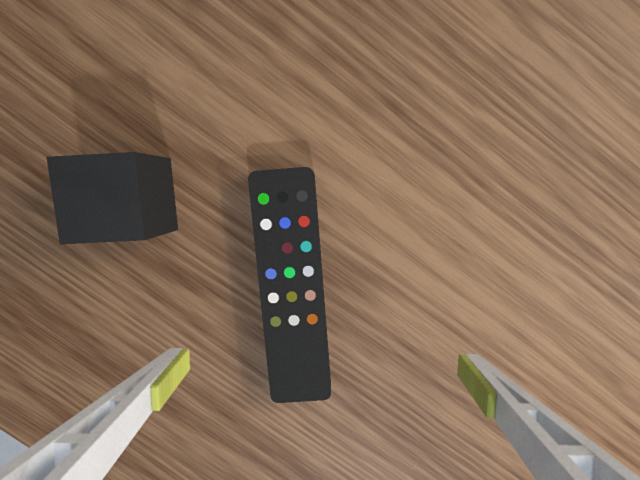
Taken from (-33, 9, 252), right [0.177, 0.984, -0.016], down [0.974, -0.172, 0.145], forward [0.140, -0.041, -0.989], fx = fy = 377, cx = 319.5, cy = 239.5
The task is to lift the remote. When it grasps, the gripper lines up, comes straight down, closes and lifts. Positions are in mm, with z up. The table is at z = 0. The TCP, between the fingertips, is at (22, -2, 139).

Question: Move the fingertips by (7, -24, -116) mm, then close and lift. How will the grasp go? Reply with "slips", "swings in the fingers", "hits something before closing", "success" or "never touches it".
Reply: never touches it

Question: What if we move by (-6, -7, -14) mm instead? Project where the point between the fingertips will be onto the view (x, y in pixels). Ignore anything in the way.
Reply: (300, 331)

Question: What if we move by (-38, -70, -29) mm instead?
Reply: (128, 265)
